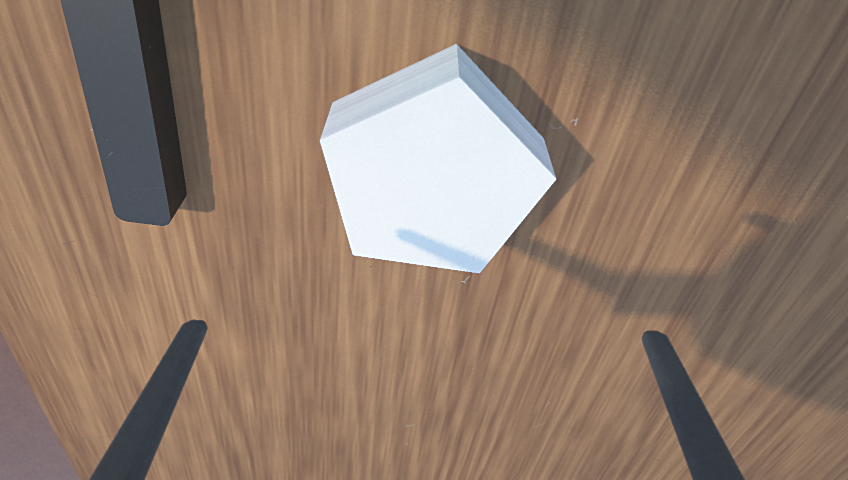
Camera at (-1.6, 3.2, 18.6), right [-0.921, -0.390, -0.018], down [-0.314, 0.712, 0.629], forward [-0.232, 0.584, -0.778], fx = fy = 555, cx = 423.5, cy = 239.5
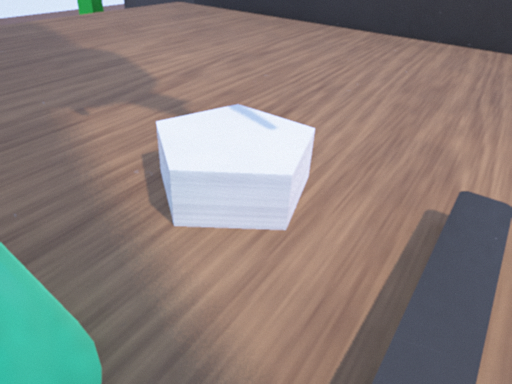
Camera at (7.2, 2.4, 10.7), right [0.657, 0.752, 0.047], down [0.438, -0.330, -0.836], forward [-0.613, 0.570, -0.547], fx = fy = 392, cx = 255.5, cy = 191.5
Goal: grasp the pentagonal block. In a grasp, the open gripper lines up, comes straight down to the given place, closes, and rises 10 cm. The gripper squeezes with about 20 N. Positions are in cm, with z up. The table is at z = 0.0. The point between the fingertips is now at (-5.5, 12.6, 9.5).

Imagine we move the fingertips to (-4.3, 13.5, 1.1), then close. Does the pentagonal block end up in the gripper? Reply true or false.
false

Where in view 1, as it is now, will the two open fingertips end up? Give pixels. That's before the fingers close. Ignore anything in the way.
(243, 160) and (533, 166)

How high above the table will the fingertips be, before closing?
1.1 cm
